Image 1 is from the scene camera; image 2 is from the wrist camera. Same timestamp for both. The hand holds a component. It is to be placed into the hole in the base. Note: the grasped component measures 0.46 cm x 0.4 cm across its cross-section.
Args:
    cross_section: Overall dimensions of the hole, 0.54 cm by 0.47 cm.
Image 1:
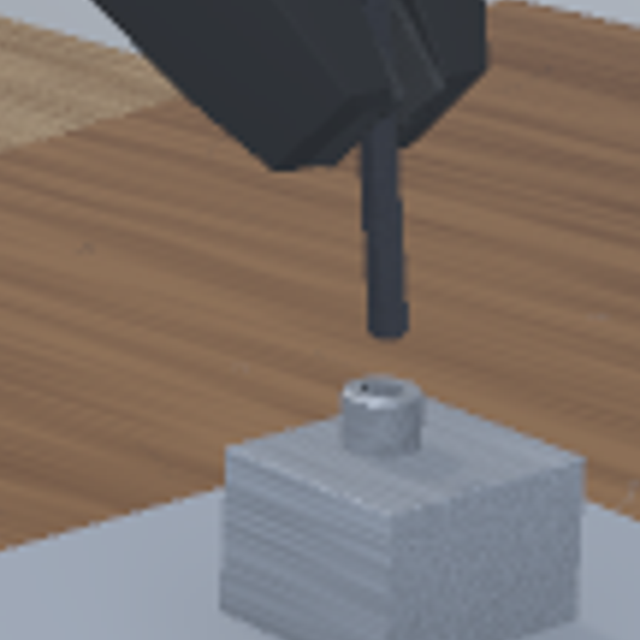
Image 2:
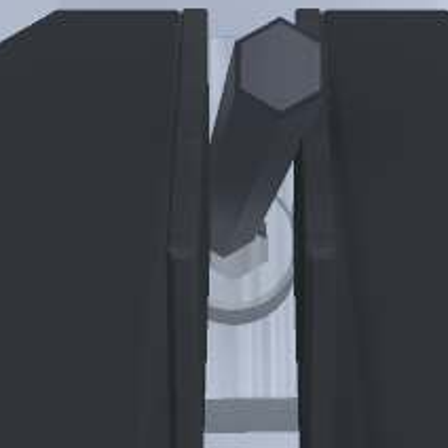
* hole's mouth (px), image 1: x=383, y=388
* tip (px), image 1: x=389, y=335
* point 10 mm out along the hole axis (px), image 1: x=387, y=303
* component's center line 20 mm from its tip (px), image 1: x=379, y=162
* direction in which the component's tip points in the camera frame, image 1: [0.06, 0.98, 0.19]
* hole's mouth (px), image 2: x=233, y=242
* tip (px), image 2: x=223, y=223
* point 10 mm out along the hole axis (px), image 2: x=231, y=210
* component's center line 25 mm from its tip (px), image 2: x=245, y=163
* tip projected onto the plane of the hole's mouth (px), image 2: x=224, y=243
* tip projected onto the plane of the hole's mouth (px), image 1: x=386, y=387
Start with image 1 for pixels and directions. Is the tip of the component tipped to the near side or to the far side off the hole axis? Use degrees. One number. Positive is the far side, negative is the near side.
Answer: -1
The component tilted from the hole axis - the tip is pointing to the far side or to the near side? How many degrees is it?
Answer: 1° to the near side
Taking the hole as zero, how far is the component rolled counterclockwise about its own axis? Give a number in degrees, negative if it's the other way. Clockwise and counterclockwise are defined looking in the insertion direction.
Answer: -1
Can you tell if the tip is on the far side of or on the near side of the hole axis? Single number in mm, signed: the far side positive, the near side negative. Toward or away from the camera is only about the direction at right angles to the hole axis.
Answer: 0.4
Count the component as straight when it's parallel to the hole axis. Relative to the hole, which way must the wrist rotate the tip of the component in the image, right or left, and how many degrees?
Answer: Left, 6 degrees
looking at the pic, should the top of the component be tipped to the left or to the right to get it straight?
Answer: right
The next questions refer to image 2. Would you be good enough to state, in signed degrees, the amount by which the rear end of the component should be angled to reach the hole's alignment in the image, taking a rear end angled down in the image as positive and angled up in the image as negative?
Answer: -5°
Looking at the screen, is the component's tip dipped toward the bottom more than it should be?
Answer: No
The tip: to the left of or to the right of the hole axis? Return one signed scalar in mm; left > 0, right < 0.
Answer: 0.6
